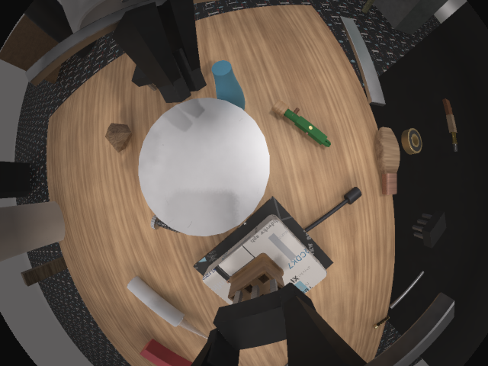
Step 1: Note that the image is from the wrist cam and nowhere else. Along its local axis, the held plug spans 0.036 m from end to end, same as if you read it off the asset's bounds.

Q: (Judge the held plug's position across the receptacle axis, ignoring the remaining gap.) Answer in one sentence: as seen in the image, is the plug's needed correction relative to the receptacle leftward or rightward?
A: Its needed correction is leftward.

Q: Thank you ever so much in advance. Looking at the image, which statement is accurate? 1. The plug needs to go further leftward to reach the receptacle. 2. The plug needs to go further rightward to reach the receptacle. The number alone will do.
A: 1

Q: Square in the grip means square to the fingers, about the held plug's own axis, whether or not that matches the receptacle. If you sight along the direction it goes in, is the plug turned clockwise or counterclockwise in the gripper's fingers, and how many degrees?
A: Clockwise, 18 degrees

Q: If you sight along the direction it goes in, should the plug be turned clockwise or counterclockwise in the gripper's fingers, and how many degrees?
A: Counterclockwise, 18 degrees

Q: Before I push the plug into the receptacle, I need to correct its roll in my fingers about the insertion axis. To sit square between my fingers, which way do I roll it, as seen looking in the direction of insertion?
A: Counterclockwise

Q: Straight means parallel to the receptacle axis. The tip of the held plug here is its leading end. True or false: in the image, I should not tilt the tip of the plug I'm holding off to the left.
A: False

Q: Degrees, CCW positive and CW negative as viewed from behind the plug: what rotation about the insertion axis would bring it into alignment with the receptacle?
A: 18°

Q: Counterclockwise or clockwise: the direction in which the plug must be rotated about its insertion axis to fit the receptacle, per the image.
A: counterclockwise
